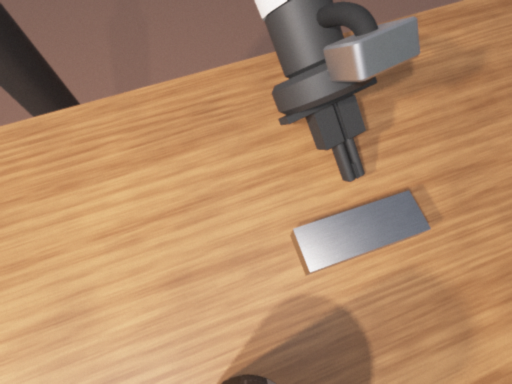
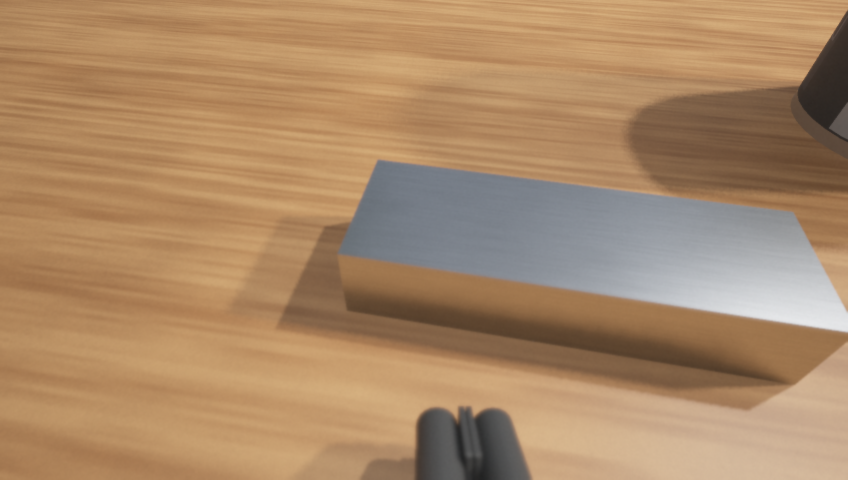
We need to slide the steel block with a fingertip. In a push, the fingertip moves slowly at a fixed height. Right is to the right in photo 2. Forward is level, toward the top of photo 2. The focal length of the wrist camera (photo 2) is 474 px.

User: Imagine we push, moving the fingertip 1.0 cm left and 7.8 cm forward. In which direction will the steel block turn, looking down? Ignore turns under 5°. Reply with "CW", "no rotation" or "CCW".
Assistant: CW
